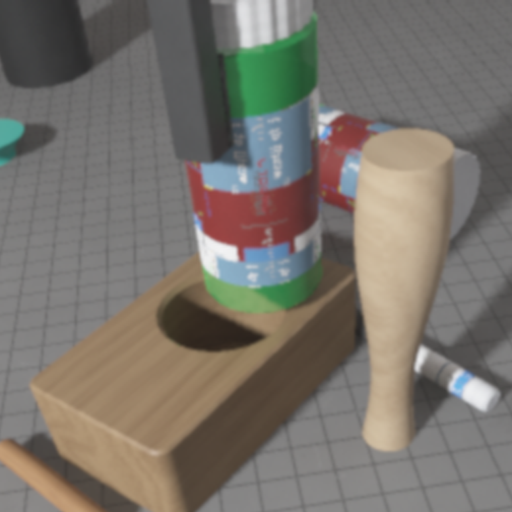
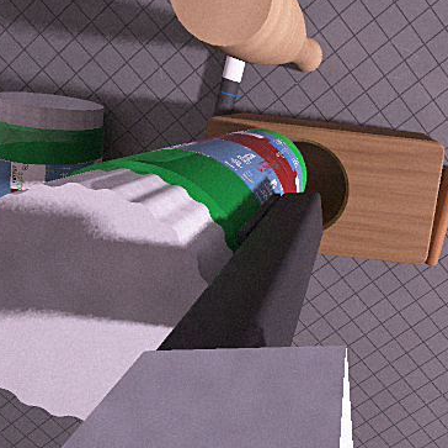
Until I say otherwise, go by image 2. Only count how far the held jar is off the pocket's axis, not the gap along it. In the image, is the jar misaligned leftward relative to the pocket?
Yes
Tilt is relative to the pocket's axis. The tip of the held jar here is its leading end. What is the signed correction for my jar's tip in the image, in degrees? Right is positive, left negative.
1.9°
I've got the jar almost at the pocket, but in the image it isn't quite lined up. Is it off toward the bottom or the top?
top
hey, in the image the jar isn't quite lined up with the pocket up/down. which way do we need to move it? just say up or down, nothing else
down
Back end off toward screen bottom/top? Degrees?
Toward screen top, 1.6°
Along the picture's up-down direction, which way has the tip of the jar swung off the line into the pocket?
Downward
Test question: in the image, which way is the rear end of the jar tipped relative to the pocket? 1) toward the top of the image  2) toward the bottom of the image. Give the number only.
1
